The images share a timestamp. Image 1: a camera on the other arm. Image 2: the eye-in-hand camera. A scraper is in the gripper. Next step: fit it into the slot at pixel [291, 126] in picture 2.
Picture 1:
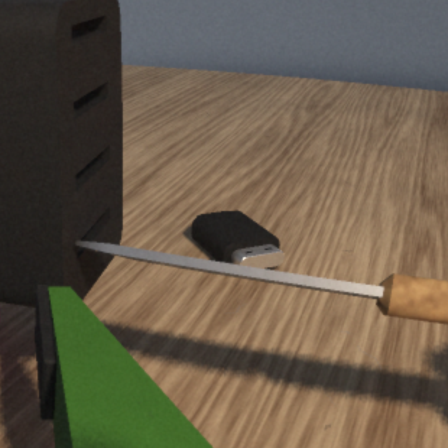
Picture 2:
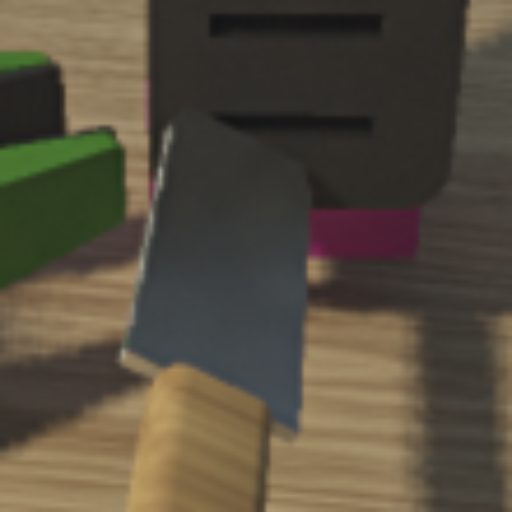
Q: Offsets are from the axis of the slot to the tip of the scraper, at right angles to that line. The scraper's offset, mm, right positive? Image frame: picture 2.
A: -7.3 mm

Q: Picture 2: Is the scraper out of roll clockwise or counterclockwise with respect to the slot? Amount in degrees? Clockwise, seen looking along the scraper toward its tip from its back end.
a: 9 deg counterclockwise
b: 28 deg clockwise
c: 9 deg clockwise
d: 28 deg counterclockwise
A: b

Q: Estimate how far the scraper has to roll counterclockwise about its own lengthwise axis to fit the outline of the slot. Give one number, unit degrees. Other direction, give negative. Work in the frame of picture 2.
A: 28

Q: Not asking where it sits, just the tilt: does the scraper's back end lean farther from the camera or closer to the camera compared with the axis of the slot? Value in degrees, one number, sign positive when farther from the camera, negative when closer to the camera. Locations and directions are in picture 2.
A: 1

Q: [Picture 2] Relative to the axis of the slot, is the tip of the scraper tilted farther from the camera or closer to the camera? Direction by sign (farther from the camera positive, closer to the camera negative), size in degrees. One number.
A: -1

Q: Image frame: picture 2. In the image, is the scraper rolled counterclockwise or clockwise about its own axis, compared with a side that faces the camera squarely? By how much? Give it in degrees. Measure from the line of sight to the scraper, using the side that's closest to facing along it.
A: 23 deg clockwise

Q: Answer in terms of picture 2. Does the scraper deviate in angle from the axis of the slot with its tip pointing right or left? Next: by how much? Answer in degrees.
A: 4 deg right

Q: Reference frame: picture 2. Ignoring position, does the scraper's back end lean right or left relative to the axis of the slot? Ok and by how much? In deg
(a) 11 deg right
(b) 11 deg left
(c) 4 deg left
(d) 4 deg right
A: c
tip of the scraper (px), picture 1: [90, 247]
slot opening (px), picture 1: [94, 230]
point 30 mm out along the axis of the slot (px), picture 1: [221, 244]
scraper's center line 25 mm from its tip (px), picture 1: [198, 265]
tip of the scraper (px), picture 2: [242, 136]
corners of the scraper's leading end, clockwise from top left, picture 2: [185, 103], [302, 163], [298, 168], [182, 108]
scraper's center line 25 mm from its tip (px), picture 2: [232, 223]
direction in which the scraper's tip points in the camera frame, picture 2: [0.09, -0.59, 0.80]
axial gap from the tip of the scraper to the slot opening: 1.4 mm
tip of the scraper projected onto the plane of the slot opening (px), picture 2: [242, 131]
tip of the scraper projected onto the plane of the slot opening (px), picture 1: [84, 246]
